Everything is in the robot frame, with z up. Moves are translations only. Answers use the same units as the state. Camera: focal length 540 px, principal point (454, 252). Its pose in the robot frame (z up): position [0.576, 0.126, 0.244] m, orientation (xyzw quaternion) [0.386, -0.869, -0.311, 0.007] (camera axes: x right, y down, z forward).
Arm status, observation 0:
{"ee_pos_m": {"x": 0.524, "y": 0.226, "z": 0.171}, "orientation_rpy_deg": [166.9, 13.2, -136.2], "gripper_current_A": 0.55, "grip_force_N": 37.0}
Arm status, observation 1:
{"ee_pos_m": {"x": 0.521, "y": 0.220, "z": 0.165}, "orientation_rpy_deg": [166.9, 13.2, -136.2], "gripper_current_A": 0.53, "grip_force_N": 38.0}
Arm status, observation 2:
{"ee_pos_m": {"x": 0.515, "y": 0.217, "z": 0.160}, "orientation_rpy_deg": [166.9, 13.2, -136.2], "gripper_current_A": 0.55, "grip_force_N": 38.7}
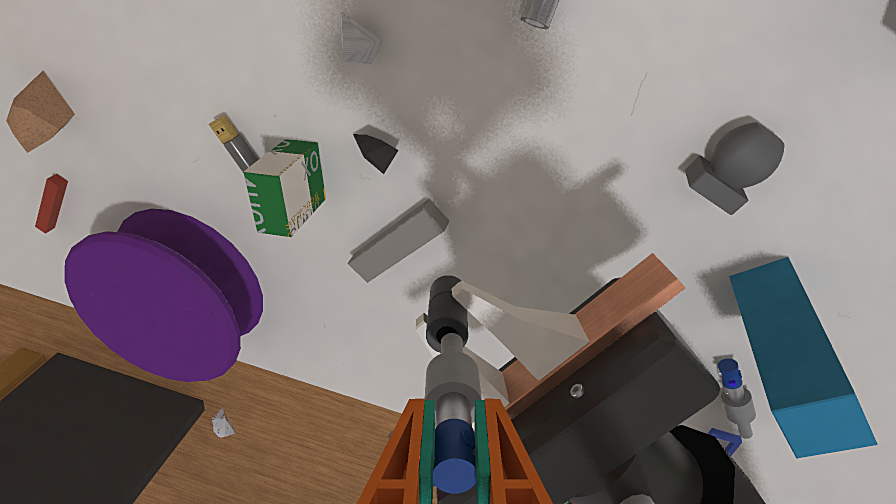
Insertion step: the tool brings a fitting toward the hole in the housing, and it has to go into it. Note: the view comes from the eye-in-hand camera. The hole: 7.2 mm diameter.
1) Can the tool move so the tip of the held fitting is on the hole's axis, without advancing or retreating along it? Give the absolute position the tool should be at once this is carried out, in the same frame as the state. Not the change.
{"x": 0.516, "y": 0.218, "z": 0.160}
